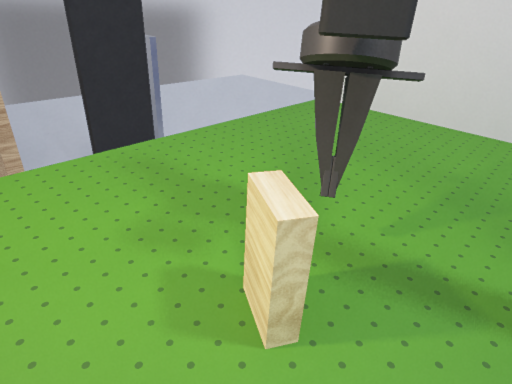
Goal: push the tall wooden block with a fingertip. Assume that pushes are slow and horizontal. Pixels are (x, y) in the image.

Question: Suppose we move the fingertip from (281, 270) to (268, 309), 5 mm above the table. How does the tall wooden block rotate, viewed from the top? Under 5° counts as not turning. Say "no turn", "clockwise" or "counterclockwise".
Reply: counterclockwise
